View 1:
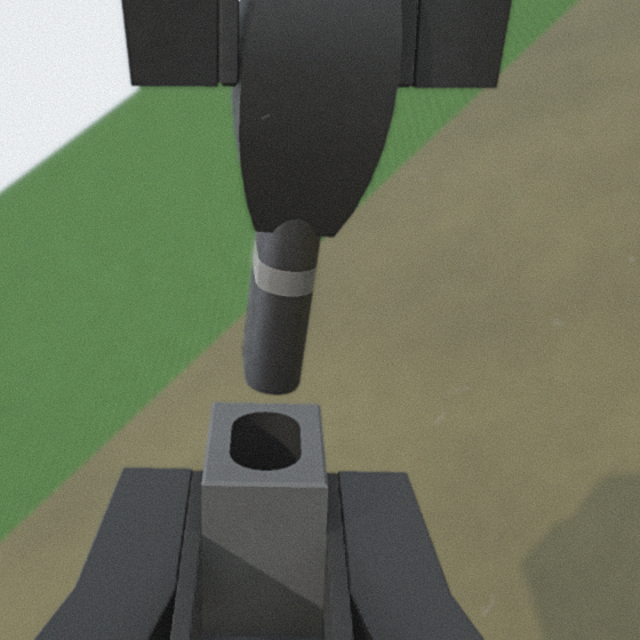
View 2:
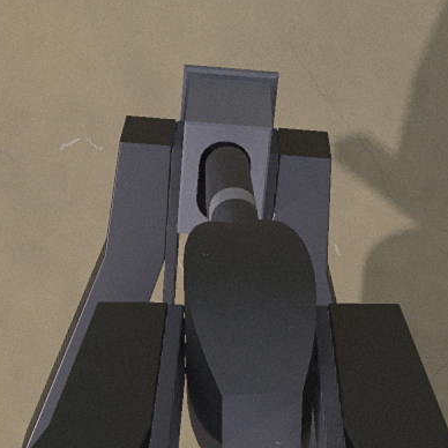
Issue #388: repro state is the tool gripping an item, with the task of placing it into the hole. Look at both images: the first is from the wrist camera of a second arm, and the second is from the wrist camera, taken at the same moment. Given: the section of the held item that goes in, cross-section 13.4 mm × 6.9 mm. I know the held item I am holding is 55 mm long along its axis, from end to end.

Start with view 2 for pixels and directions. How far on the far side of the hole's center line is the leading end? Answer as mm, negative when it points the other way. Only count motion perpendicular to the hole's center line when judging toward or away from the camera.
-4.0
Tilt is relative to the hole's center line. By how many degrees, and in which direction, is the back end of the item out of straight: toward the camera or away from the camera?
4°, away from the camera
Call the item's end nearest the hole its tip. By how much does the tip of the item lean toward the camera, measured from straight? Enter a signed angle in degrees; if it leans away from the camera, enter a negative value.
4°
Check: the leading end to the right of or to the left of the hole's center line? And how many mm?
right, 0.5 mm
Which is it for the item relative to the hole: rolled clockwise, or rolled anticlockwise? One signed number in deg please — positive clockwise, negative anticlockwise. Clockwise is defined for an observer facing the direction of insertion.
-5
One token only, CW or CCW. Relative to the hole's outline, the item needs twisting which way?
CW
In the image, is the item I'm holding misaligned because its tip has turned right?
No
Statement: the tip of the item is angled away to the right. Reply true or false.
false
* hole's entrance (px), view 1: (265, 439)
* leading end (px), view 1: (270, 369)
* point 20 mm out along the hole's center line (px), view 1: (268, 287)
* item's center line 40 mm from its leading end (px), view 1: (311, 46)
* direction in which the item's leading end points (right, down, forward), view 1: [-0.12, 0.91, 0.41]
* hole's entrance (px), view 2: (223, 182)
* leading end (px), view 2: (226, 181)
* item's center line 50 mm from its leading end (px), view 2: (257, 399)
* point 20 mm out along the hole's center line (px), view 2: (220, 241)
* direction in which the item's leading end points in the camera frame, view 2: [-0.08, -0.44, 0.90]
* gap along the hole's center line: 7.7 mm
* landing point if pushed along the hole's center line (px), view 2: (227, 161)
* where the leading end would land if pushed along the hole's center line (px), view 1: (269, 424)
